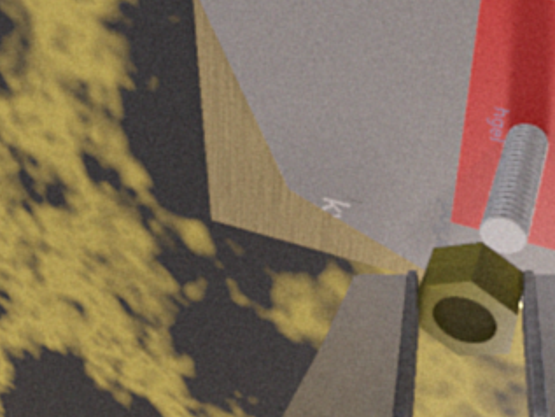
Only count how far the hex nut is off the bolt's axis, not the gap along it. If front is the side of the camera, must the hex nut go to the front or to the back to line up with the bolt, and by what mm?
To the back, 6 mm.
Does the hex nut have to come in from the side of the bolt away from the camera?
No
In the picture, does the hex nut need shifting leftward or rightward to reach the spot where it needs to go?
It needs shifting rightward.
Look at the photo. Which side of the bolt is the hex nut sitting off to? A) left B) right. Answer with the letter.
A
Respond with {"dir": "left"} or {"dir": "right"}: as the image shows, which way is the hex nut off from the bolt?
{"dir": "left"}
